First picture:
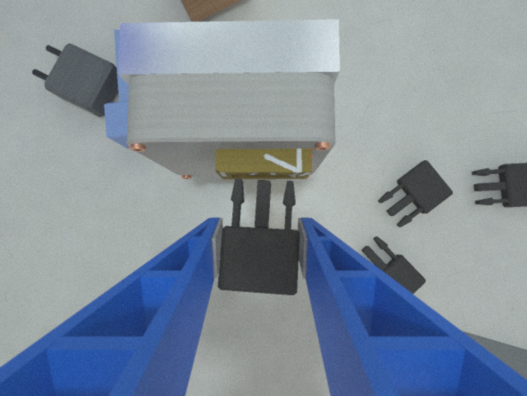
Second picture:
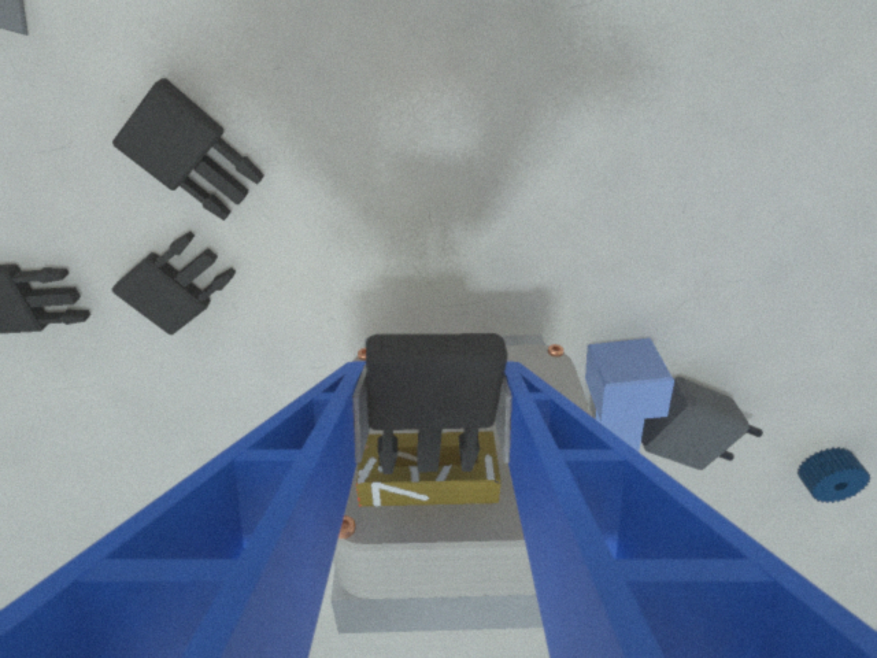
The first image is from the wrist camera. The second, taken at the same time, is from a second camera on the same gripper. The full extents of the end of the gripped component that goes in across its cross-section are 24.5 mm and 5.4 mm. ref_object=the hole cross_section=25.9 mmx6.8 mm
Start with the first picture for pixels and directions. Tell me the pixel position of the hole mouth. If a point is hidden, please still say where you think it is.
(264, 176)
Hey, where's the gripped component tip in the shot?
(264, 181)
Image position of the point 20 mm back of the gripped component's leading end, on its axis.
(261, 233)
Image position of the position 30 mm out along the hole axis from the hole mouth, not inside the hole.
(264, 252)
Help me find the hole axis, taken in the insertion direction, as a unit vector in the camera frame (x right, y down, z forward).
[0.00, -1.00, 0.09]
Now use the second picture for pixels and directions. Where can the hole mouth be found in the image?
(428, 455)
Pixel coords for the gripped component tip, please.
(427, 463)
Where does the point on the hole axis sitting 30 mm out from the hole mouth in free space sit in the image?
(426, 368)
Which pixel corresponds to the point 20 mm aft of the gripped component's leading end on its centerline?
(431, 411)
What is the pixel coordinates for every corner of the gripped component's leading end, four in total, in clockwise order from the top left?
(382, 456), (469, 453), (472, 471), (382, 474)
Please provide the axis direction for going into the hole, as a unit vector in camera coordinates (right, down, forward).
[0.00, 0.80, 0.60]
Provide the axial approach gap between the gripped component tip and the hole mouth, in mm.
3
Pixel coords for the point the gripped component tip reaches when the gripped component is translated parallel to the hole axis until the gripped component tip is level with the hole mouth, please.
(427, 470)
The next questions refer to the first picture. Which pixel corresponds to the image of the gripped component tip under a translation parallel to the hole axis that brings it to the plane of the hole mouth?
(264, 174)
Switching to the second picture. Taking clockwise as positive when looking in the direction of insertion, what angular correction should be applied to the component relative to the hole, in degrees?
3°
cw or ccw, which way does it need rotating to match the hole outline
cw
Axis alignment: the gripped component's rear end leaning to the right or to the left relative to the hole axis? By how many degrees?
4 deg right
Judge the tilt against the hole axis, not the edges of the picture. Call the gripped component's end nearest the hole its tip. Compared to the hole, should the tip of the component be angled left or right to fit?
Right.
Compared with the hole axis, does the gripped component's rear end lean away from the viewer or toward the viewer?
toward
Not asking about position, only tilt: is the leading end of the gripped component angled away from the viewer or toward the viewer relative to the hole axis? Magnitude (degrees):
5 deg away
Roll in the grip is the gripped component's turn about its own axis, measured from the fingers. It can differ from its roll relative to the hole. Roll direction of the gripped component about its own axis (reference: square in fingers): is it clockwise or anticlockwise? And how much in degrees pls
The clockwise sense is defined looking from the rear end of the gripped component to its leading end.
5 deg anticlockwise
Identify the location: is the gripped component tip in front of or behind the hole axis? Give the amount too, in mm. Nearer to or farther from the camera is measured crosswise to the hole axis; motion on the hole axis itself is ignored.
5 mm in front
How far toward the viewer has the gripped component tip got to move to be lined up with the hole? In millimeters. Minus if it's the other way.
-5
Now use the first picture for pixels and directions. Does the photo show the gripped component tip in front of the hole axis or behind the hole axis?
in front
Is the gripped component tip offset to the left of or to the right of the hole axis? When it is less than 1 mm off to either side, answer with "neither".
neither
